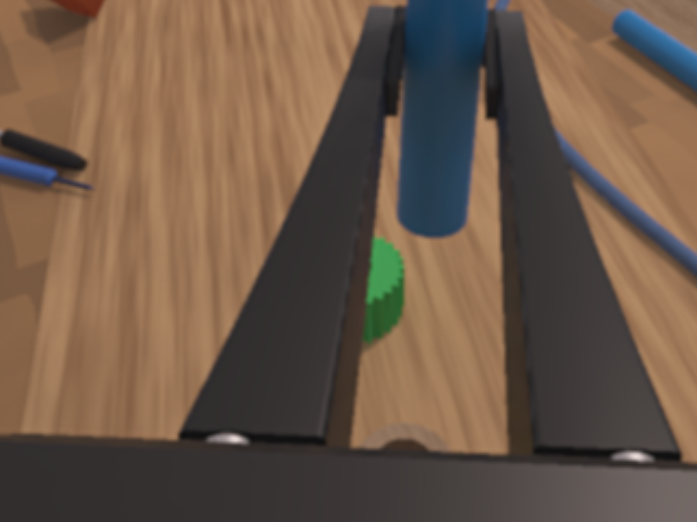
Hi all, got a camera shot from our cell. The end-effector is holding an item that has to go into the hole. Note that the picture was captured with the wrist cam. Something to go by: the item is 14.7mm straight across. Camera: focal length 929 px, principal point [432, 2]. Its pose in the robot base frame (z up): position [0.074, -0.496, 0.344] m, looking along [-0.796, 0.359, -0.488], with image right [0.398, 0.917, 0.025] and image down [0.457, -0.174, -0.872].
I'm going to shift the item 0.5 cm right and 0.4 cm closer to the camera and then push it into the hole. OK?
No. That move goes the wrong way. Move the item 0.5 cm left and 0.4 cm closer to the camera. Then push it straight in.
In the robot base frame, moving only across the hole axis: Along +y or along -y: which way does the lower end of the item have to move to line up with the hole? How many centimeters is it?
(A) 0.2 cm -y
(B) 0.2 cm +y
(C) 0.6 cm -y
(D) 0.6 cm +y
C
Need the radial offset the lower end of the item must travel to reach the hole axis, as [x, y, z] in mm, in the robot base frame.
[1.9, -6.2, 0.0]
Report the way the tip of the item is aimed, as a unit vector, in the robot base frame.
[0.02, -0.04, -1.00]
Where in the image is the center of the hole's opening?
[403, 466]
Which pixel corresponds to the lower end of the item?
[432, 214]
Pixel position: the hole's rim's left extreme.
[372, 465]
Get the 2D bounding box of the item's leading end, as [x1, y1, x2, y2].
[396, 191, 467, 238]
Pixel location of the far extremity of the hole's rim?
[404, 438]
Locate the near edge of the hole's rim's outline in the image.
[402, 496]
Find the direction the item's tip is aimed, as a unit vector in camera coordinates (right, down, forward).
[-0.06, 0.89, 0.46]
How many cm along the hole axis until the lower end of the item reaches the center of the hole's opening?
7.6 cm
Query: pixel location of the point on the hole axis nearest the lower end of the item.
[407, 228]
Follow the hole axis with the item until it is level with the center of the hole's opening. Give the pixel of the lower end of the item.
[424, 450]
